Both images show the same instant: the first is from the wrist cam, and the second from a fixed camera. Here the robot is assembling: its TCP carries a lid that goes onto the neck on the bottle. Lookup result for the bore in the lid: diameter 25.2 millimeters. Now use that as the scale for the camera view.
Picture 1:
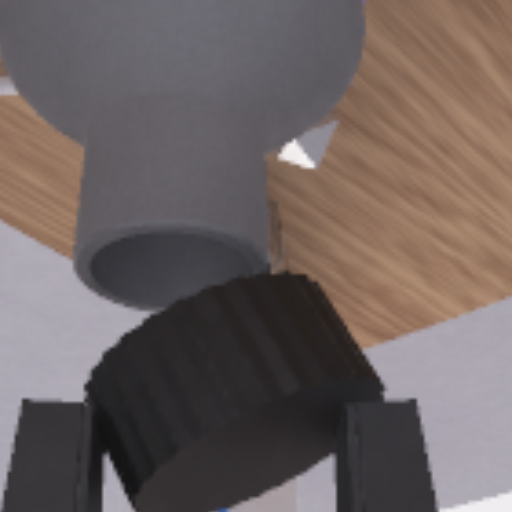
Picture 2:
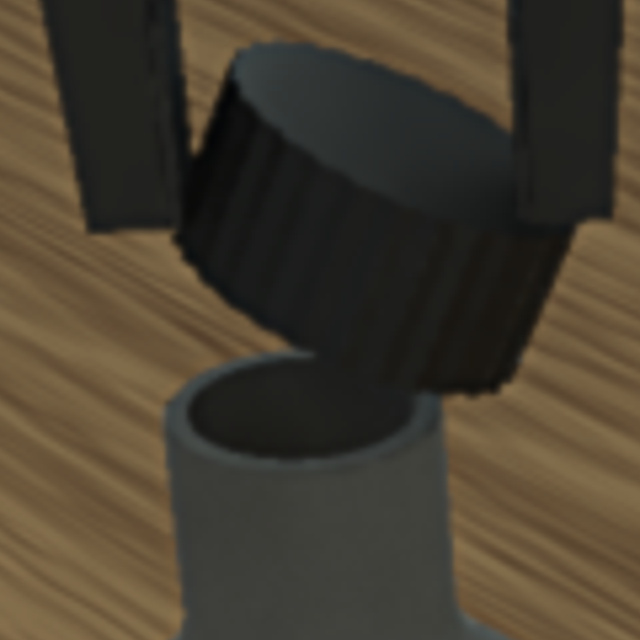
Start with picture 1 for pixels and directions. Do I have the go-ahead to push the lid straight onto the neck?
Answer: No. Swing the lid's tail end 25 deg left and 4 deg away from the camera, pivoting on its leading end. Move the lid 4.5 mm left and 1.0 mm toward the camera. Then guide it straight on.
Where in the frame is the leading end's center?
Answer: (207, 353)
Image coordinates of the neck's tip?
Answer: (170, 273)
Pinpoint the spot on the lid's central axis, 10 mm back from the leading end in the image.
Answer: (245, 424)
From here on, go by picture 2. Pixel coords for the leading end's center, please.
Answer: (345, 297)
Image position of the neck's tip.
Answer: (302, 407)
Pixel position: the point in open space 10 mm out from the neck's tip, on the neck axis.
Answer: (292, 293)
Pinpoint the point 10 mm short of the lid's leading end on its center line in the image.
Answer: (389, 186)
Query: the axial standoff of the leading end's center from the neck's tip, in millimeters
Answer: 10.1 mm
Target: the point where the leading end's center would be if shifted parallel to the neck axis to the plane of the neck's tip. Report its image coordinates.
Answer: (354, 412)
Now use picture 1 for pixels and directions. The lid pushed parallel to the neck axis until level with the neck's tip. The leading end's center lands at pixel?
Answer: (208, 277)
